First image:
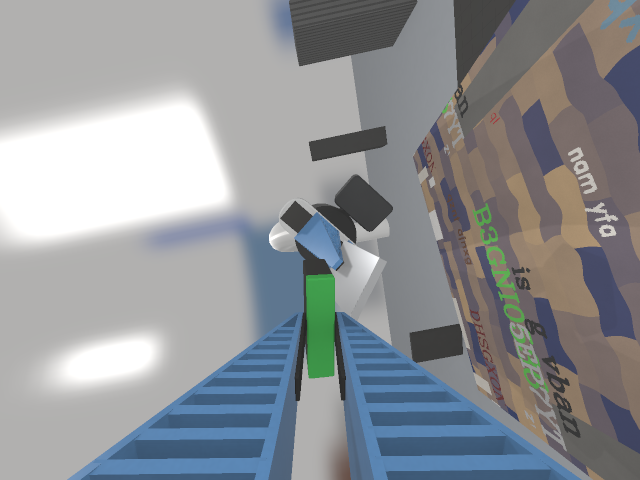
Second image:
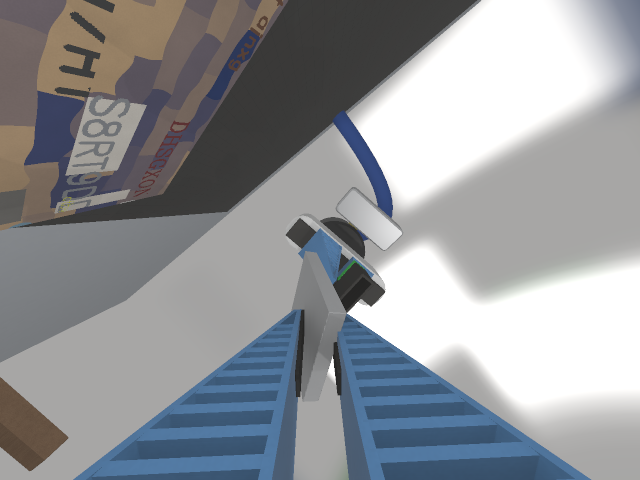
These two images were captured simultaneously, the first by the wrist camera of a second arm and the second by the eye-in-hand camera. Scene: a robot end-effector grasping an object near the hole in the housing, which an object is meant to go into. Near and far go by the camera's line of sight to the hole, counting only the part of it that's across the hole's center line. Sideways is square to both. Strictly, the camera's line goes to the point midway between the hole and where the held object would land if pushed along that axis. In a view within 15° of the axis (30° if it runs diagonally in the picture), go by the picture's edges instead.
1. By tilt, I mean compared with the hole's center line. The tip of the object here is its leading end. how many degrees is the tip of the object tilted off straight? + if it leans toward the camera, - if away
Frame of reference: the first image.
-5°
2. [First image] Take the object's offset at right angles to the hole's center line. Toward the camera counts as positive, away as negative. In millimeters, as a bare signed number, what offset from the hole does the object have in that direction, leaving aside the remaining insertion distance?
-14.8
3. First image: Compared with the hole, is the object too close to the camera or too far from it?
Too far
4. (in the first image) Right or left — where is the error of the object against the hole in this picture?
Right
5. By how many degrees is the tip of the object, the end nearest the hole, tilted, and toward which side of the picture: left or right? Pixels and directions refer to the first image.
9° to the right
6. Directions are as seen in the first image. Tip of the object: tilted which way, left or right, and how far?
9° to the right
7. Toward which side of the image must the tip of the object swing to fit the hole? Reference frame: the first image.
Left
